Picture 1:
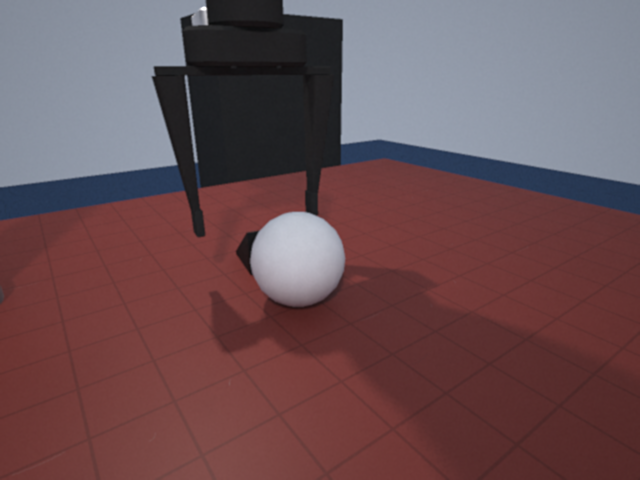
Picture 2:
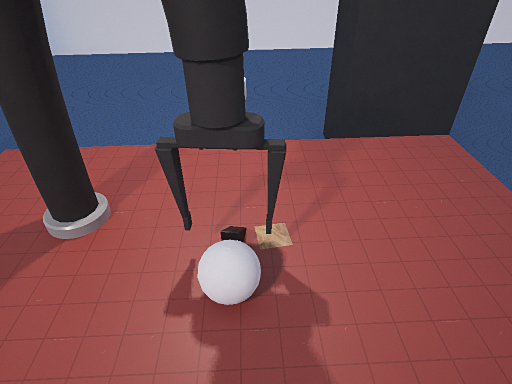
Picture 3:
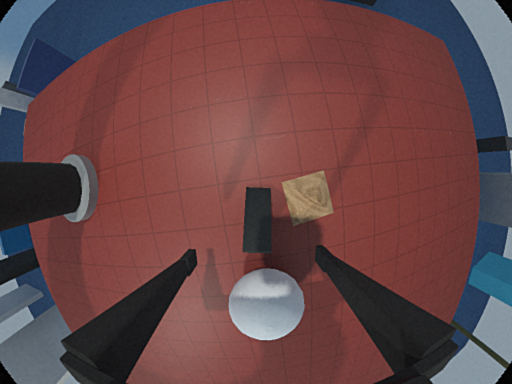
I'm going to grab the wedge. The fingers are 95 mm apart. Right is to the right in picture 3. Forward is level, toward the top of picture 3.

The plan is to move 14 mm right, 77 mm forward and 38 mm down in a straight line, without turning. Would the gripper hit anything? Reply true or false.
false
